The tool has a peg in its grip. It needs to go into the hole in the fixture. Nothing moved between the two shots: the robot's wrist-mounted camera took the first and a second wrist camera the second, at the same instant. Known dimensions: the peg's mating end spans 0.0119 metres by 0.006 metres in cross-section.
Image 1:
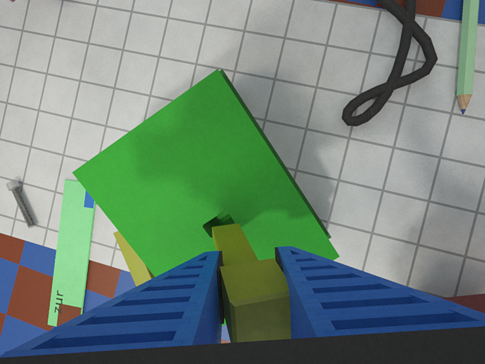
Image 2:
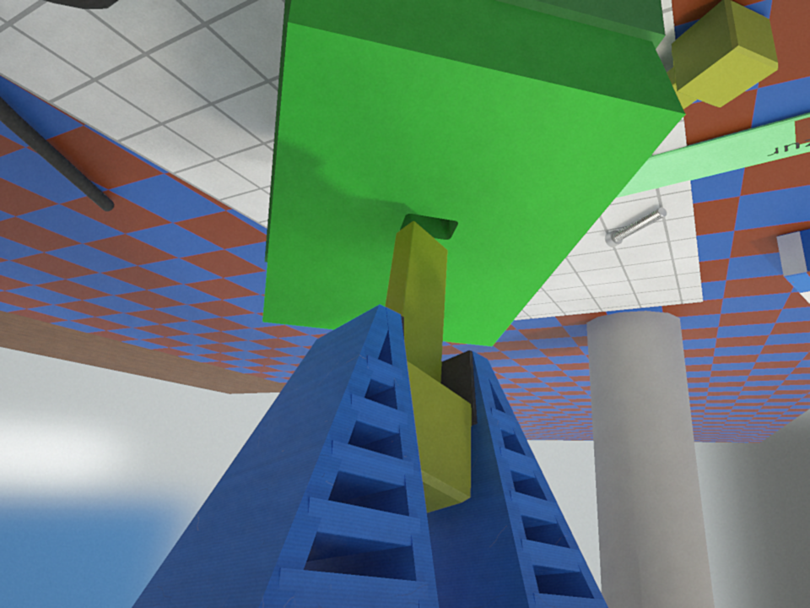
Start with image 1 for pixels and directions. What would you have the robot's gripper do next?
Swing the peg's rear end 12 degrees to the left, pivoting on its tip. Roll it 30 degrees anticlockwise, as seen from its rear end. Shift the peg 3.8 mm to the left. Then guide it straight in.
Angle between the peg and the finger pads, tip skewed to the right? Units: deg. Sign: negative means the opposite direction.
-11
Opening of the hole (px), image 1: [218, 224]
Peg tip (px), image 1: [226, 231]
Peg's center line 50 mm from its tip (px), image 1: [253, 298]
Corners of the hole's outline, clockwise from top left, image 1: [201, 225], [226, 209], [235, 223], [211, 238]
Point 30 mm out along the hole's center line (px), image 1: [212, 252]
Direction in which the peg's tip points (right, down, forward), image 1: [-0.21, -0.24, 0.95]
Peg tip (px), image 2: [422, 242]
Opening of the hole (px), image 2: [428, 227]
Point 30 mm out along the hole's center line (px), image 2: [435, 332]
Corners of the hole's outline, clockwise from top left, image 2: [406, 212], [459, 221], [449, 240], [398, 232]
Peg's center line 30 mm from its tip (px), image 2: [412, 341]
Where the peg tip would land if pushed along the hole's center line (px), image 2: [420, 218]
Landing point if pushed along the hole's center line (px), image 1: [226, 225]
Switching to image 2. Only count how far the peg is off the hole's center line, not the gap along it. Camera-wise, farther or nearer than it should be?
Nearer
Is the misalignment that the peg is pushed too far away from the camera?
No
